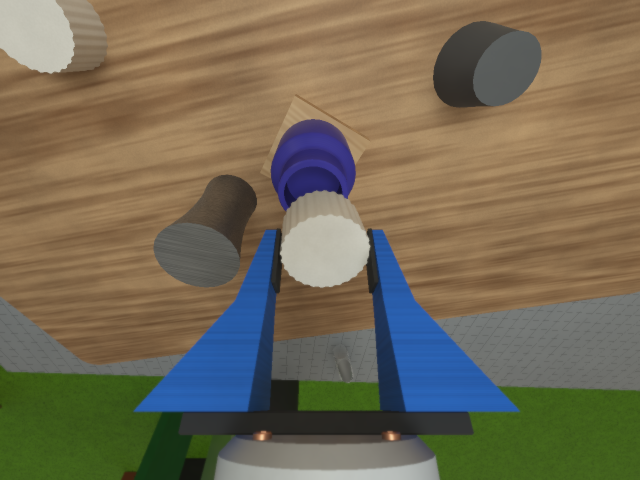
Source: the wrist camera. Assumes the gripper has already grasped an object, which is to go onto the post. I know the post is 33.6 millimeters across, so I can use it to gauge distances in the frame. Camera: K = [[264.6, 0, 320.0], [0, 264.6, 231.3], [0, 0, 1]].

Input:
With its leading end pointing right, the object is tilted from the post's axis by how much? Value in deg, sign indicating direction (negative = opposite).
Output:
-3.4
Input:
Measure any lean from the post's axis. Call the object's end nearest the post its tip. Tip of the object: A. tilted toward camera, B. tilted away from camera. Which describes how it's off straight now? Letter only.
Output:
B
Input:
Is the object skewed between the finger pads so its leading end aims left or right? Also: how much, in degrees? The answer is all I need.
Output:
Left, 4.5°
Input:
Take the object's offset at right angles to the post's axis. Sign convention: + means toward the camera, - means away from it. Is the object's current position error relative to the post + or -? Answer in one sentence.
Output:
The error is -.
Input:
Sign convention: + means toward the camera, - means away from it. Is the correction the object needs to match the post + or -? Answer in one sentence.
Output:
The correction is +.
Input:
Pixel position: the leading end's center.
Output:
(321, 225)
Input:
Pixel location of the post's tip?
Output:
(313, 194)
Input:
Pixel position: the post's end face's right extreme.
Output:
(347, 193)
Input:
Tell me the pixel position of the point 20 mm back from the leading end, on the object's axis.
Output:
(325, 249)
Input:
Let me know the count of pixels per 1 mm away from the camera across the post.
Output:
1.9
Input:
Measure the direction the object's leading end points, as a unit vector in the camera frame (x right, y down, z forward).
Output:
[-0.08, -0.53, 0.84]
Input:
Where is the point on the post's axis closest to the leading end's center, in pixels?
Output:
(313, 195)
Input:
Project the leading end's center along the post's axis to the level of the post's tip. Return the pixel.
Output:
(321, 224)
